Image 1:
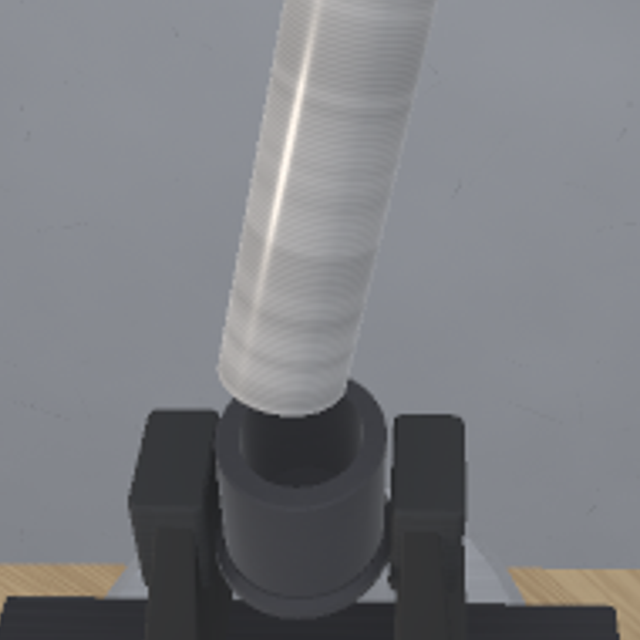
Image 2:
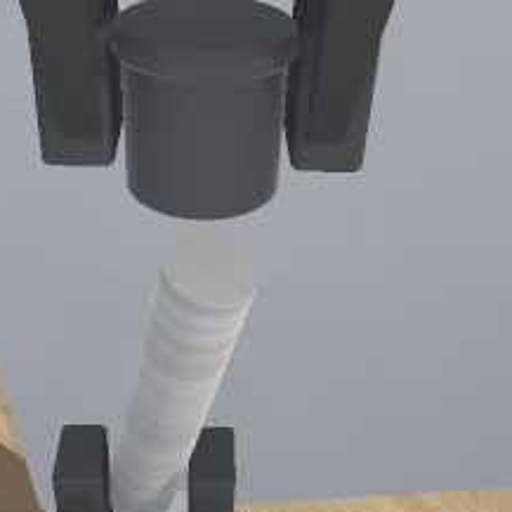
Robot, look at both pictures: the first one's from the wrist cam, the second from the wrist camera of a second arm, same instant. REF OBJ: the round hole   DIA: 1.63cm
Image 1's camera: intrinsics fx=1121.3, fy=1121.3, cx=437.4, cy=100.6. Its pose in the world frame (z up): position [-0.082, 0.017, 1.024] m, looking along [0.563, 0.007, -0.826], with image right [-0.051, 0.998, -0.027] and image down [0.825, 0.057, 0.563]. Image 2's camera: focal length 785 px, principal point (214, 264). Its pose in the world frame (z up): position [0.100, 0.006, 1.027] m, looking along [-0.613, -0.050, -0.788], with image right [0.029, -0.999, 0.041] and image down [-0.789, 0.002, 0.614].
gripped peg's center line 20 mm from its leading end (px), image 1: (312, 232)
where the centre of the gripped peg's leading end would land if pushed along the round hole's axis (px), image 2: (214, 187)
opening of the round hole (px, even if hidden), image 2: (202, 181)
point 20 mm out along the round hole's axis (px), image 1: (297, 330)
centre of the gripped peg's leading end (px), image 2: (211, 265)
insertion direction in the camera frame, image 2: [0.03, -0.82, -0.58]
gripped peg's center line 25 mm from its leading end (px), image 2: (183, 353)
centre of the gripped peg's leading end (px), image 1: (283, 372)

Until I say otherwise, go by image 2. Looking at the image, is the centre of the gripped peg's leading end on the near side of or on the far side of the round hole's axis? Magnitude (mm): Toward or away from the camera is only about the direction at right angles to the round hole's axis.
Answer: near side, 1.6 mm

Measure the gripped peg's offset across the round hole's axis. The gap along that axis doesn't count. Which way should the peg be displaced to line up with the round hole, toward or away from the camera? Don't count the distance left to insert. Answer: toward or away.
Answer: away

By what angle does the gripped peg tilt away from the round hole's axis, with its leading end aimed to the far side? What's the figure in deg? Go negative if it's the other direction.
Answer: -14
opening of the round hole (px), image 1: (301, 433)
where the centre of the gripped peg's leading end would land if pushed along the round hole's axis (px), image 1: (286, 443)
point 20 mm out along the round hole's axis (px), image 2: (199, 289)

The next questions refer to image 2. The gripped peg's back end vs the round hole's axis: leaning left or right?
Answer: left

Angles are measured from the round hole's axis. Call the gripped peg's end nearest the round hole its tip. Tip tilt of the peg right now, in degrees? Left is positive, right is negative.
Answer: -10°

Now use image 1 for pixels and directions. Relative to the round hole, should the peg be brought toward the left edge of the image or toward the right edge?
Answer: It should be brought toward the right edge.

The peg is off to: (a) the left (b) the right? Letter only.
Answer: a

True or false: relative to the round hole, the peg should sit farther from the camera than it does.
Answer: True

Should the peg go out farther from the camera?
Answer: Yes
